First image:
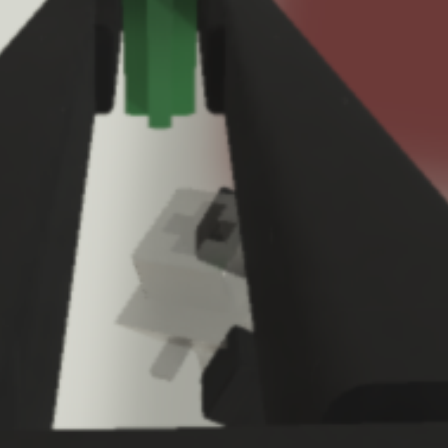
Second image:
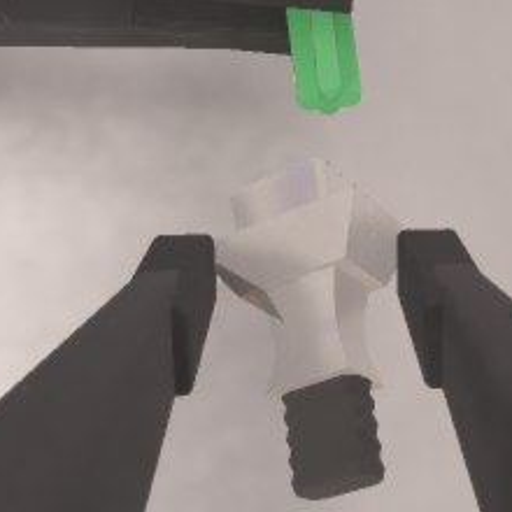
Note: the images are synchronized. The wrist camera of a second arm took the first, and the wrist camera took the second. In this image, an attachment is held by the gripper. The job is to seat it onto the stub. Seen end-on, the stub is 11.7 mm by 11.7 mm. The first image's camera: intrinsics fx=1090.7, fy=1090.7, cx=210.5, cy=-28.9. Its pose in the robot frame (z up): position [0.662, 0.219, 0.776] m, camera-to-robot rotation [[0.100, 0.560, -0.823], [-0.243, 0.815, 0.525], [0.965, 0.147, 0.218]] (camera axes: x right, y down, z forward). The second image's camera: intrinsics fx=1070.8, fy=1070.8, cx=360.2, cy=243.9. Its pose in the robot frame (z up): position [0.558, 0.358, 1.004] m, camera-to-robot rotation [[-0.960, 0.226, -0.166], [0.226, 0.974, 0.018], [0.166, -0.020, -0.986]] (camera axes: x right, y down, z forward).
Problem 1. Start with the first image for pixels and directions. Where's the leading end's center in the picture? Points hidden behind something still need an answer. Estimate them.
[199, 227]
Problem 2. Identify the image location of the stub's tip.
[159, 114]
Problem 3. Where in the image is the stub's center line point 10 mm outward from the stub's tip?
[159, 163]
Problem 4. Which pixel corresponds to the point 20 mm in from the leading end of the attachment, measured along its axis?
[226, 313]
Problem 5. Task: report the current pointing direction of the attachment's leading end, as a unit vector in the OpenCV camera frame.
[-0.24, -0.86, -0.45]
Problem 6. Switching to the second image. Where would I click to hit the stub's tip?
[330, 107]
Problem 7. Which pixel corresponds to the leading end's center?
[300, 195]
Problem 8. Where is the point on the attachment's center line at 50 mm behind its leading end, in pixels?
[338, 479]
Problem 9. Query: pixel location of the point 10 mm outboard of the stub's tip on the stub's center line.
[337, 159]
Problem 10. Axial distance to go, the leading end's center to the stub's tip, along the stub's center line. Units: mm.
18 mm
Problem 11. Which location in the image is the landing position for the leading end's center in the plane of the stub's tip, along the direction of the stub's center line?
[288, 98]
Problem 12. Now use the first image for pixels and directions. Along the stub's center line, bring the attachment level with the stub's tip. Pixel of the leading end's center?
[200, 140]
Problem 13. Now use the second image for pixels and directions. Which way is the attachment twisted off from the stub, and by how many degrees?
Counterclockwise, 29°
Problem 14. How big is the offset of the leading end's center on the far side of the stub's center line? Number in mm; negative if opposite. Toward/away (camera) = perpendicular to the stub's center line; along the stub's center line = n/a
-7
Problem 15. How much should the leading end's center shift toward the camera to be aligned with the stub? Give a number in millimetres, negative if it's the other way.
-7
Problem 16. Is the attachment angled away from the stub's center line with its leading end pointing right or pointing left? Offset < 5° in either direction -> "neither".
neither
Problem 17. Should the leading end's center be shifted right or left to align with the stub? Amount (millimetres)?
right, 7 mm
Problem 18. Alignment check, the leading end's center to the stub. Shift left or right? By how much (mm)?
right, 7 mm
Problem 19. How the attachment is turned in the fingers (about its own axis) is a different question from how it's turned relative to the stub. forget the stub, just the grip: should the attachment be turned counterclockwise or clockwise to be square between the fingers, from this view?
clockwise
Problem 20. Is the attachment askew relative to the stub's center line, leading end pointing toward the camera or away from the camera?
away
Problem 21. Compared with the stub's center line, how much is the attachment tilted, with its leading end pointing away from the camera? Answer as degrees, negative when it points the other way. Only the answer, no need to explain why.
15
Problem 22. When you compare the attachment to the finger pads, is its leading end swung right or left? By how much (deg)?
left, 6°
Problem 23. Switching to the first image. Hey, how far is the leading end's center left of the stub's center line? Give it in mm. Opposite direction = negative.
-7
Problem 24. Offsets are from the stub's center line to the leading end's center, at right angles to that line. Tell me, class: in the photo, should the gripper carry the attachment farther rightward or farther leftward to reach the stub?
It should carry it farther leftward.
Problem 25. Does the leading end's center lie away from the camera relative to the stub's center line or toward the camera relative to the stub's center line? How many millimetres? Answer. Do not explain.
toward, 7 mm
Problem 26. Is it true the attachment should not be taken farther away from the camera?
No
